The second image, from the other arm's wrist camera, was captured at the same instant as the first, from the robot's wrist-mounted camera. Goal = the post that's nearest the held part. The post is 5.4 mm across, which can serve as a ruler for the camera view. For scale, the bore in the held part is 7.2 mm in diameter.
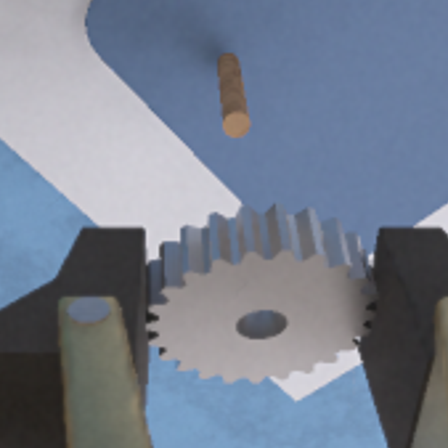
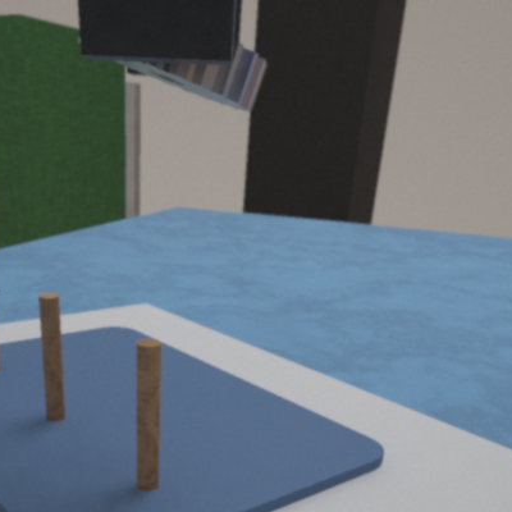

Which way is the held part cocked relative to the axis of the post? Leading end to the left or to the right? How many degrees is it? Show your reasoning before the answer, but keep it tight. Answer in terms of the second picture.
Leading end at [166, 78]
10 mm back along its center line: [184, 15]
If it were straight, that would be at [167, 11]
The difference has a component of 16.9 px to the right
At about 5.79 px/mm, that's 16.9 / 5.79 = 2.9 mm
Its back end leans asin(2.9 / 10) = 17° that way, so its leading end points to the left
Final answer: 17 degrees left
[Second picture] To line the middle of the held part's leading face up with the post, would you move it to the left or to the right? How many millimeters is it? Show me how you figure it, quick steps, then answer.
Leading end at [166, 78], post at [149, 342]
Gap along the axis ≈ 49.1 mm
Pushed straight on, it lands at [161, 343]
Its miss has a component of 12.1 px to the right
Scale that way ≈ 4.69 px/mm
Offset = 12.1 / 4.69 = 2.6 mm
Final answer: 2.6 mm left
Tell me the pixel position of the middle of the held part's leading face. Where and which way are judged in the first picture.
[255, 280]
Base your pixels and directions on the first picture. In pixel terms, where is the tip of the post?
[236, 125]
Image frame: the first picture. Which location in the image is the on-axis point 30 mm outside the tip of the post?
[246, 199]
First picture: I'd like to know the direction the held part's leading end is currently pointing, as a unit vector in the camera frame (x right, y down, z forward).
[-0.04, -0.79, 0.61]
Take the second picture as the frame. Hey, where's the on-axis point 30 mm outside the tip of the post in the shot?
[150, 191]
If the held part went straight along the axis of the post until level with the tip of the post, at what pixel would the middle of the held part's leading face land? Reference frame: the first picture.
[236, 137]
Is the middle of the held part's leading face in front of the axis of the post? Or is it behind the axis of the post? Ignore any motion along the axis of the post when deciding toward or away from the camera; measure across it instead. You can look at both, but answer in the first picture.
behind
